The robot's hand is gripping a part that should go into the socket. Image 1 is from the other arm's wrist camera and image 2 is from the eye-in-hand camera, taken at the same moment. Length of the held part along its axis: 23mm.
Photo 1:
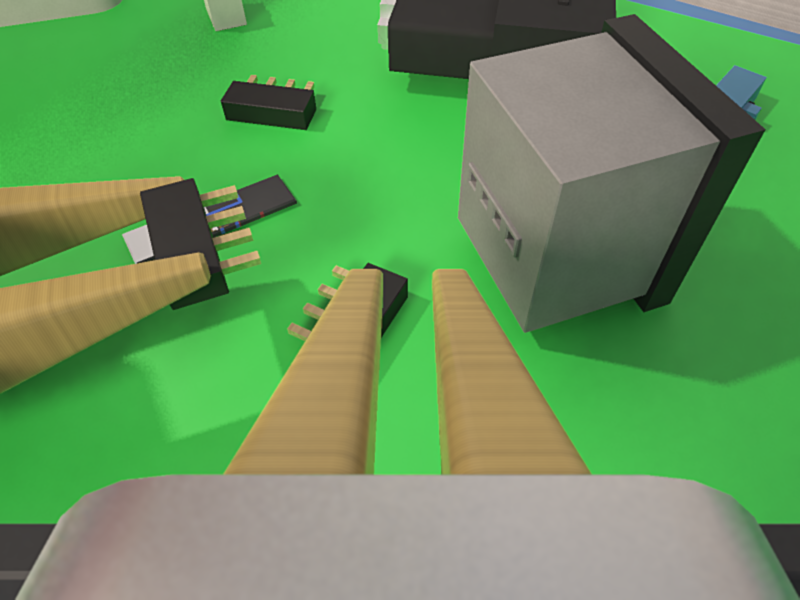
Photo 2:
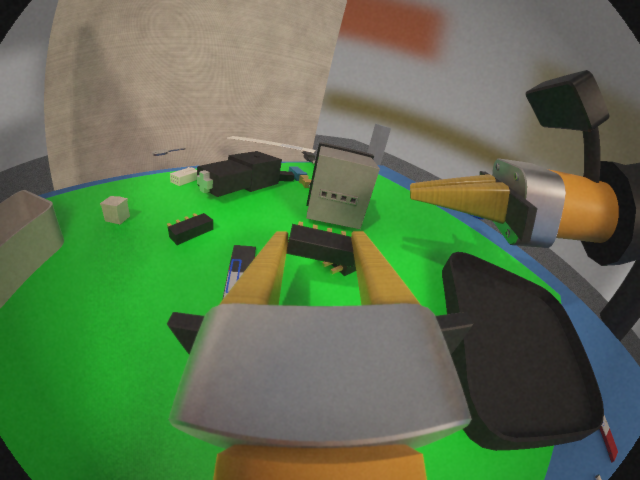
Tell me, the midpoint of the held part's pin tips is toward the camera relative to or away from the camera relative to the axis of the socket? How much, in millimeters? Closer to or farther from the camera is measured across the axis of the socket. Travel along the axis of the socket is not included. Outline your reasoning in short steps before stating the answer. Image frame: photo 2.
Photo 2: leading end at [322, 228], socket at [338, 197]
Photo 1: leading end at [247, 223], socket at [490, 208]
Let g be the gap along the axis, d the offset away from photo 2's camera, and s the offset to the right in photo 2
s ≈ -11.3 mm
In photo 2 it looks 15.9 mm out along the axis: 0.38 g + 0.92 d + 0.07 s = 15.9
In photo 1 it looks 60.5 mm out along the axis: 0.93 g + 0.2 d - 0.3 s = 60.5
Solving: g = 63.1 mm, d = -7.9 mm
Final answer: Toward, 7.9 mm
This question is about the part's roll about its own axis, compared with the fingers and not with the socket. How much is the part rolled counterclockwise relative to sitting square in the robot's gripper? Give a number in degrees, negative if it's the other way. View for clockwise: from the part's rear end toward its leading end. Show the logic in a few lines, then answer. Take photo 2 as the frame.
Across its leading end, its midline runs from [298, 223] to [344, 233]
Square in the fingers, that would run from [297, 228] to [346, 228]
So it's rolled about 14° clockwise
Final answer: -14
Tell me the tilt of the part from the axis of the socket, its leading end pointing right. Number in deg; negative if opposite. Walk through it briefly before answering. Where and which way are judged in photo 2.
Leading end at [322, 228]
20 mm back along its center line: [322, 249]
If it were straight, that would be at [320, 249]
The difference has a component of 1.4 px right
At about 2.1 px/mm, that's 1.4 / 2.1 = 0.7 mm
Its rear end leans asin(0.7 / 20) = 2° that way, so its leading end points left
Final answer: -2
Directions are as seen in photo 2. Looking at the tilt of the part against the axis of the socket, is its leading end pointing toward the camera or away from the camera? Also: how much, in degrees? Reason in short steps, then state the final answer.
Leading end at [322, 228]
20 mm back along its center line: [322, 249]
If it were straight, that would be at [320, 249]
The difference has a component of 0.3 px away from the camera
At about 1.73 px/mm, that's 0.3 / 1.73 = 0.2 mm
Its rear end leans asin(0.2 / 20) = 1° that way, so its leading end points toward the camera
Final answer: Toward, 1°
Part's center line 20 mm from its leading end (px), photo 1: [168, 245]
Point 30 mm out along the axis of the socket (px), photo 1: [385, 237]
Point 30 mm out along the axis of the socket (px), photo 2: [340, 214]
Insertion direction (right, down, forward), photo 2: [0.03, -0.54, 0.84]
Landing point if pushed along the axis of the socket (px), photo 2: [324, 188]
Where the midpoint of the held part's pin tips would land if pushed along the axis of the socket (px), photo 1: [472, 165]
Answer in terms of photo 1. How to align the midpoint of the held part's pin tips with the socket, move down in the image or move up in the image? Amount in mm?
Down, 12.5 mm
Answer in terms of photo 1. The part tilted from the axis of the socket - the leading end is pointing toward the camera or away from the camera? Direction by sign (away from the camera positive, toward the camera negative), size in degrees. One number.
1
